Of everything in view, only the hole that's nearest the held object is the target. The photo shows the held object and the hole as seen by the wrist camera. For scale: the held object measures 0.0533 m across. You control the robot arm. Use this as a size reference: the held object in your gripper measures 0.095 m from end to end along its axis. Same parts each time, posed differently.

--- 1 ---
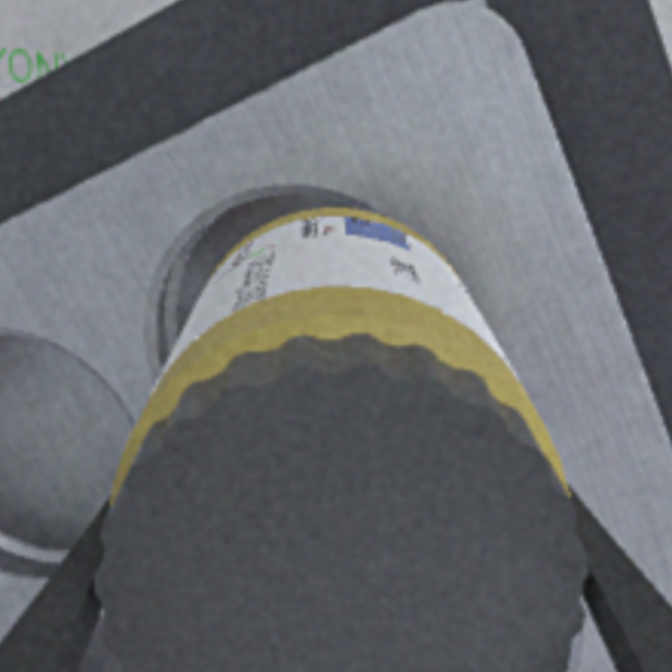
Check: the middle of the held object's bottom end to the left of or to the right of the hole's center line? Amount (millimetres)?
9.7 mm right
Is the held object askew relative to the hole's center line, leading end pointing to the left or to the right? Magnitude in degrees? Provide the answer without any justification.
10 deg left
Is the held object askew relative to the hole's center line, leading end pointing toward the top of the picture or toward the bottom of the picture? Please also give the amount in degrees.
1 deg down
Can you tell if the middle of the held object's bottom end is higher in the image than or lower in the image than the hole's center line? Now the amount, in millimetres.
3.4 mm higher
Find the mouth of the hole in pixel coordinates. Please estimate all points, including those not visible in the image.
(296, 347)

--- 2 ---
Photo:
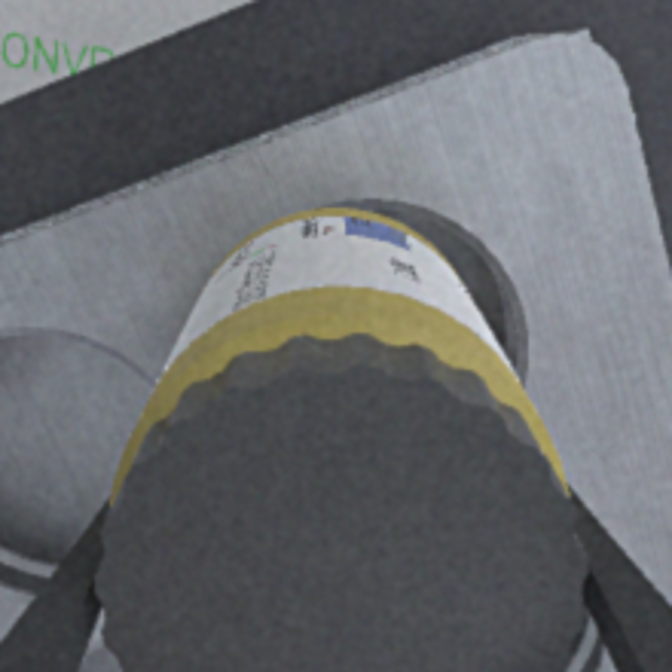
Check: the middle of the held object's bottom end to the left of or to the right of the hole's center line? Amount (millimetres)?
6.5 mm left
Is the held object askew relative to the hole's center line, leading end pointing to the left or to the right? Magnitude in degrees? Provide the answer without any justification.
0 deg
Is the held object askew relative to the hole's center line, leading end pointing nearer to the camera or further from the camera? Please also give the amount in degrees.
0 deg
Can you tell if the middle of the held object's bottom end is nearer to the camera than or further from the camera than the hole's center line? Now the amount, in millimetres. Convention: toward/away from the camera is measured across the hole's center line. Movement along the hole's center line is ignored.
6.2 mm nearer
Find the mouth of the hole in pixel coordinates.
(368, 362)

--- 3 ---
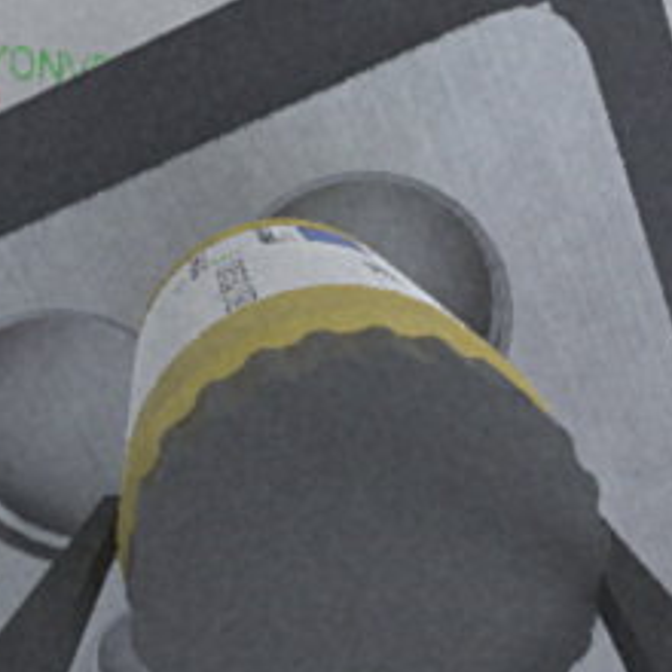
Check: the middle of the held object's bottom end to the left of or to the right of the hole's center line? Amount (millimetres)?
16.7 mm left
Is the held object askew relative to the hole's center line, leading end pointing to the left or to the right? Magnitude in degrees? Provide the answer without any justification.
8 deg left
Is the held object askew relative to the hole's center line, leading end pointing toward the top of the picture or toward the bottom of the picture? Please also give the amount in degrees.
1 deg down
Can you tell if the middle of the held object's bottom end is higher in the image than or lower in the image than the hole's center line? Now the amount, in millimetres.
0.3 mm lower
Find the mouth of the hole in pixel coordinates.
(363, 325)

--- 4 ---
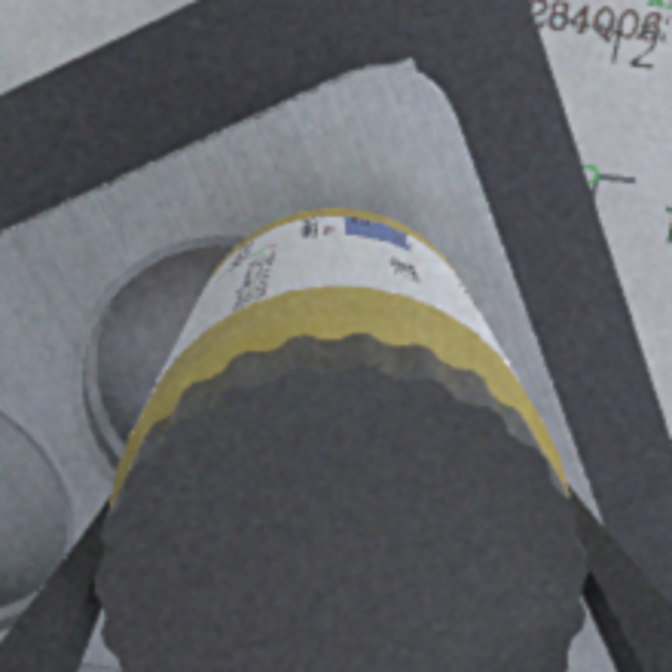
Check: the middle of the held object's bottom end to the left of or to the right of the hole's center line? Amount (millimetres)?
19.3 mm right
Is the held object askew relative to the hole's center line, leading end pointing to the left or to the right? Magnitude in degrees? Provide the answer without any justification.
1 deg right
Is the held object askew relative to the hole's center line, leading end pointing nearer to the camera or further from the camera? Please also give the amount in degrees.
1 deg nearer
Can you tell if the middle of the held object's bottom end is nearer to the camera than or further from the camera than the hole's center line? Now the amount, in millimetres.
14.5 mm nearer
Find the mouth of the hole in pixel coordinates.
(229, 396)

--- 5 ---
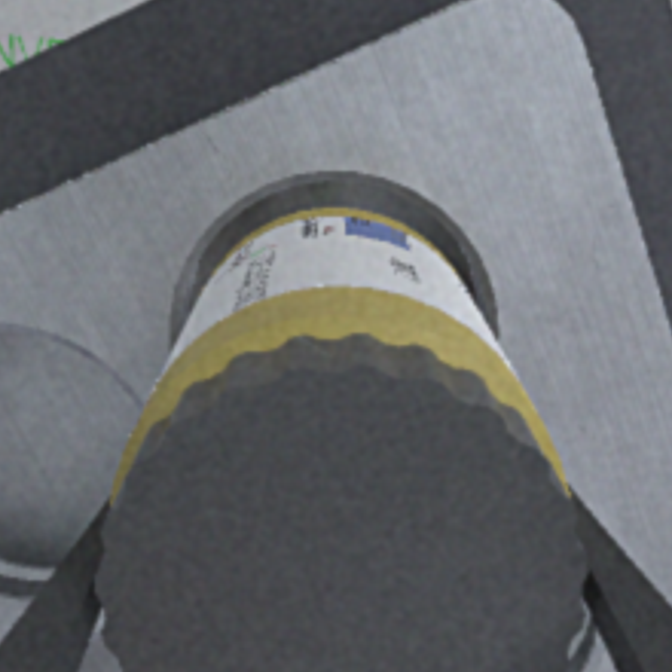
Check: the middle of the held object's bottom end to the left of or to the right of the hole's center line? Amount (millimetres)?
0.0 mm
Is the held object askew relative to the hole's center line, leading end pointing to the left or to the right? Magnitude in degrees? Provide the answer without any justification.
0 deg
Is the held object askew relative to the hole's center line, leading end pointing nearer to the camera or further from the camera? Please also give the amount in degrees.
0 deg
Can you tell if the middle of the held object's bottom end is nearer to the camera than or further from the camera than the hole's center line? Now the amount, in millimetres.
0.0 mm
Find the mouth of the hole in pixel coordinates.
(333, 341)

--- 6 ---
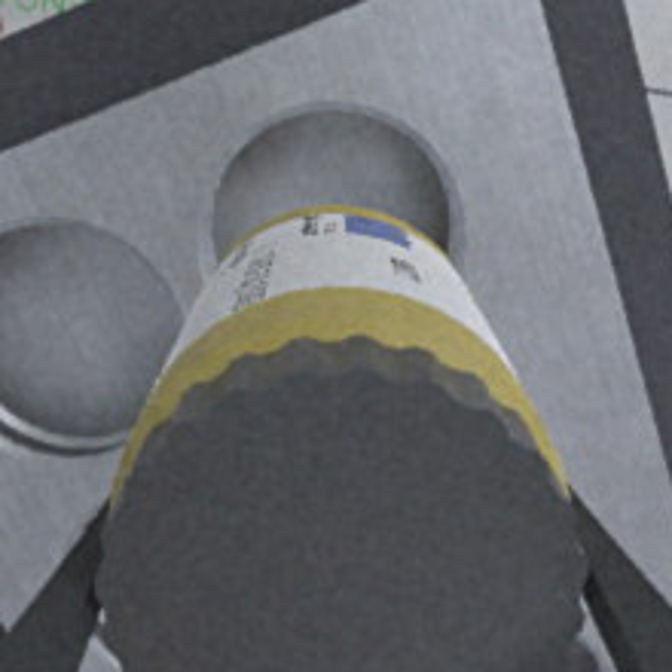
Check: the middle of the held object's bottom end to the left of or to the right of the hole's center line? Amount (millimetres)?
0.2 mm right
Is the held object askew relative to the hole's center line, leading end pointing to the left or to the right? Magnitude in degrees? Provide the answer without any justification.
0 deg
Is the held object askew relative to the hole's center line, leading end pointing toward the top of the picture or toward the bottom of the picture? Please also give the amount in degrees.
0 deg
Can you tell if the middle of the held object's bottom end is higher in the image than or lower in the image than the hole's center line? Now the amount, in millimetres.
8.6 mm lower
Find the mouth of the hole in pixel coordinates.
(331, 244)

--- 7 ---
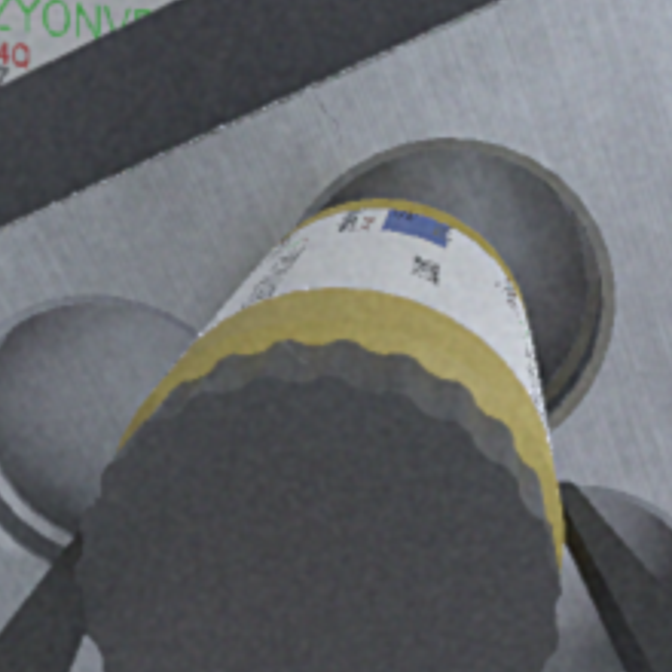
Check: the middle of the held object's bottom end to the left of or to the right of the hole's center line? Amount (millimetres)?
11.7 mm left
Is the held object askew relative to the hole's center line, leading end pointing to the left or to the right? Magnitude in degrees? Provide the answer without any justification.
6 deg right
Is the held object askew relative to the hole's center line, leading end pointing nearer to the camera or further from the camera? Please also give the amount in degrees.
0 deg
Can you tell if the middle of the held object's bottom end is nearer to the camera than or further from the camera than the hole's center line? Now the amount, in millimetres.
2.0 mm further
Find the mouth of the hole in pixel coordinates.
(442, 316)

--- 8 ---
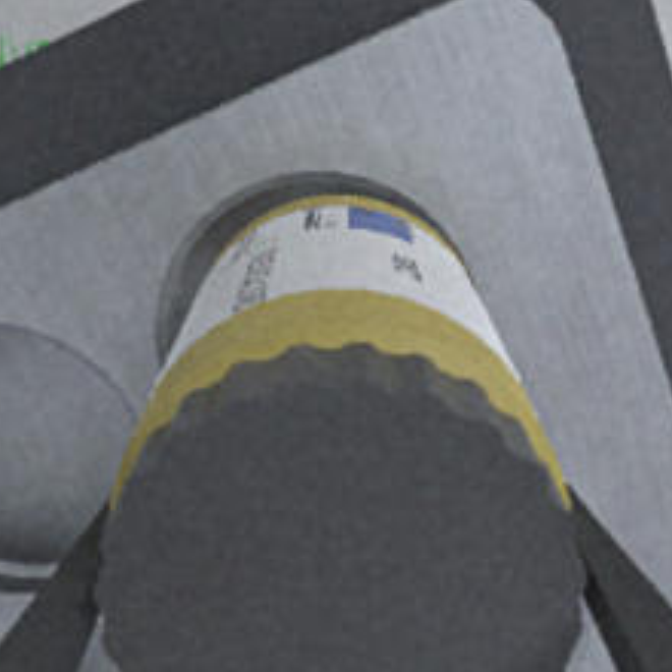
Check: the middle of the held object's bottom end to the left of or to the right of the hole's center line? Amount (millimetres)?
3.8 mm right
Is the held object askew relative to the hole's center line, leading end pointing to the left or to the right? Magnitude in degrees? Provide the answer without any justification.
1 deg right
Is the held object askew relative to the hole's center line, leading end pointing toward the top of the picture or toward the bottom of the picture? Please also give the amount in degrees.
2 deg up
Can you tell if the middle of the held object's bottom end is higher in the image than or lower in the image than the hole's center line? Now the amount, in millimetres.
2.7 mm higher
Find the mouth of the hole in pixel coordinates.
(317, 339)
